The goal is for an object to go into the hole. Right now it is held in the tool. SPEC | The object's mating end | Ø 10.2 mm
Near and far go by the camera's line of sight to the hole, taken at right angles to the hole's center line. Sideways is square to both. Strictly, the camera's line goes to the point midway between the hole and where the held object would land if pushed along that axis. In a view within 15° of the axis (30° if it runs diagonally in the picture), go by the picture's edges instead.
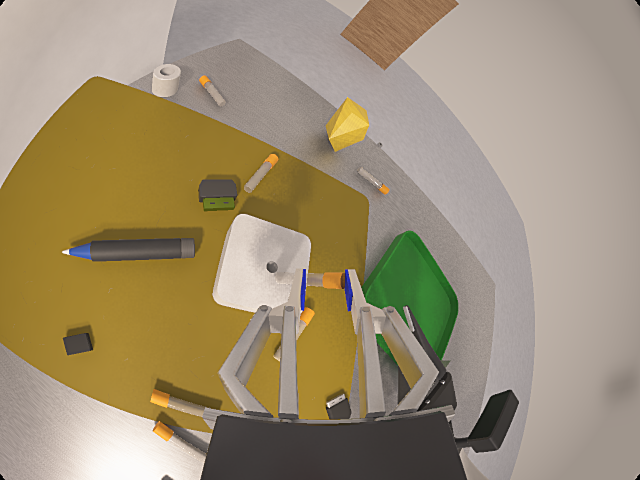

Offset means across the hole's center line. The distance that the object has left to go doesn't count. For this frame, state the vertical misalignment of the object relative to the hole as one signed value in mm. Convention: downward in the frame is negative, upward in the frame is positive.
-11 mm
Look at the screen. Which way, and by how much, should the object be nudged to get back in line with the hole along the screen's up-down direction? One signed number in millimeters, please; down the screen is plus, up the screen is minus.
-11 mm
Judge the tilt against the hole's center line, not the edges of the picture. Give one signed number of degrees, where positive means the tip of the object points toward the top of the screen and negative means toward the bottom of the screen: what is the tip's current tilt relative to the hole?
25
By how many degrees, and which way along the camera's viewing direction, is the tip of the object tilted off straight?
24° toward the camera
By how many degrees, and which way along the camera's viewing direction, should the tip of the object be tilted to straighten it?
24° away from the camera
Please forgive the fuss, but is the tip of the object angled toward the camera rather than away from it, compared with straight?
Yes
